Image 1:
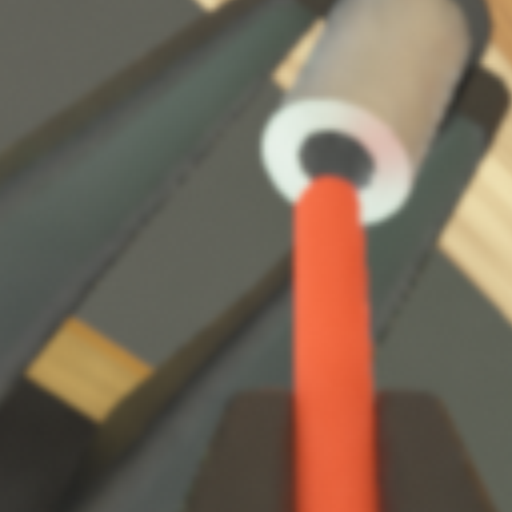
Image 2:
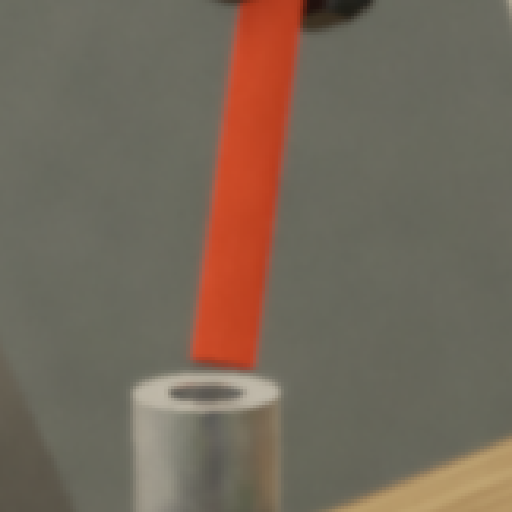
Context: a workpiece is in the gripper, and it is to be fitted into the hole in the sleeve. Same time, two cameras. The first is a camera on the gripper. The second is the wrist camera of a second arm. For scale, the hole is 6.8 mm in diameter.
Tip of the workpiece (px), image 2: (222, 364)
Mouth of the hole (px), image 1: (336, 162)
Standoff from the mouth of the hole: 3.0 mm
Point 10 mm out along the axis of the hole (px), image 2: (204, 280)
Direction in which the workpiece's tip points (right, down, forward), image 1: [-0.01, -0.44, 0.90]
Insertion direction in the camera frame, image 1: [0.30, -0.59, 0.75]
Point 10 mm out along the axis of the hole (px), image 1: (300, 236)
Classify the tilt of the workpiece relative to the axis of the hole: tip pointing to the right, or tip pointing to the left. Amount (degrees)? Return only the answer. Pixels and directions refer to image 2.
Left, 8.2 degrees
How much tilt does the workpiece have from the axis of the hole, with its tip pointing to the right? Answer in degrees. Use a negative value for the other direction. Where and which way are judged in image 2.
-8.2
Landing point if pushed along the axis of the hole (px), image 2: (223, 397)
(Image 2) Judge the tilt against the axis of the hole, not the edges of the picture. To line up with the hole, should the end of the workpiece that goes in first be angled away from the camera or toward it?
away
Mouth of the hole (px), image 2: (205, 391)
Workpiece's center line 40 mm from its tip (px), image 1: (336, 478)
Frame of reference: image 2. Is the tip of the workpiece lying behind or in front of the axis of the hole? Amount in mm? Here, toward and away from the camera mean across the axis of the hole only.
In front, 1.9 mm
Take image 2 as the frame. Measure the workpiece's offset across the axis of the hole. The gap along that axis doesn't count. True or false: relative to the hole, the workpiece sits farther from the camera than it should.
False
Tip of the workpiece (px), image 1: (328, 207)
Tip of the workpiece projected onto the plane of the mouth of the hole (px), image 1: (339, 185)
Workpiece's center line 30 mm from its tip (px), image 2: (268, 28)
